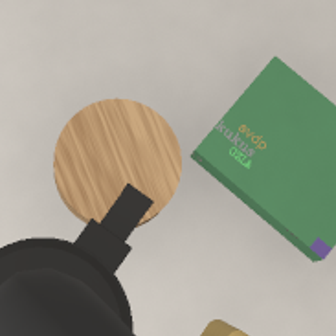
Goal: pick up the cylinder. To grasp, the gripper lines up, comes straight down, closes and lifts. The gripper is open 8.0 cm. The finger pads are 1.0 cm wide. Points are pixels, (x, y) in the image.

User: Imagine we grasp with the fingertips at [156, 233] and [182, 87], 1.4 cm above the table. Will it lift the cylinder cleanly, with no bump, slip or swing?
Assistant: No.
